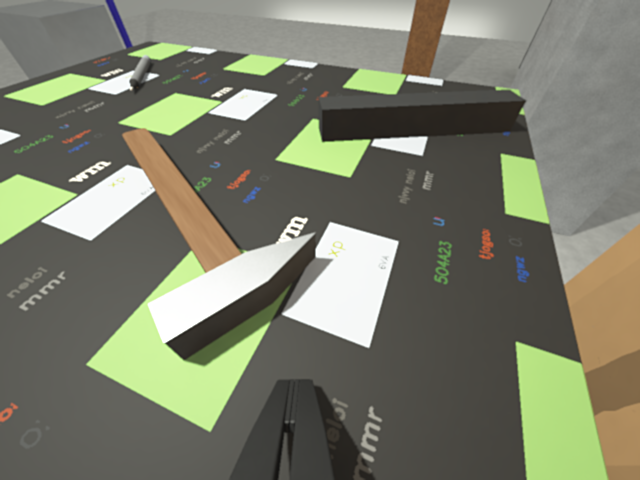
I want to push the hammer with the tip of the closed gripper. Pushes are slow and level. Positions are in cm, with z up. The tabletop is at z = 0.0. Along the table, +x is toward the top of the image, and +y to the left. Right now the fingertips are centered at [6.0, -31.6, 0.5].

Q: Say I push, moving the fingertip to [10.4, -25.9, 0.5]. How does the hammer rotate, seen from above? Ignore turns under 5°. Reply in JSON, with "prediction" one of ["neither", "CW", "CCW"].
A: {"prediction": "CW"}
